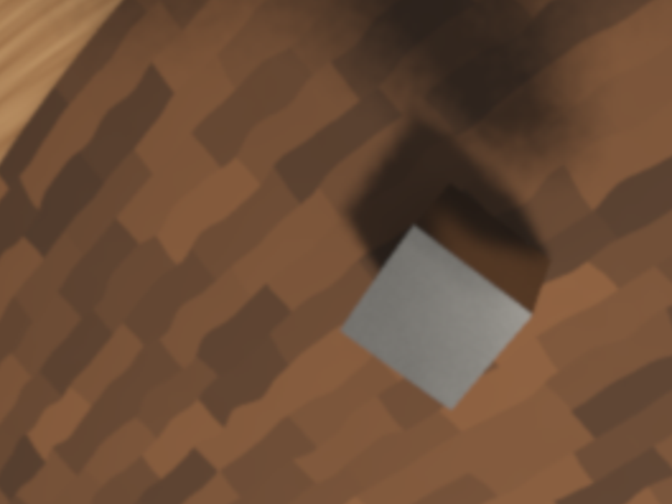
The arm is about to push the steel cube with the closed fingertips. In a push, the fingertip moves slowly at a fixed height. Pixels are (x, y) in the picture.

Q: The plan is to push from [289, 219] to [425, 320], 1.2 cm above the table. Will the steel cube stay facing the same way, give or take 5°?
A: No
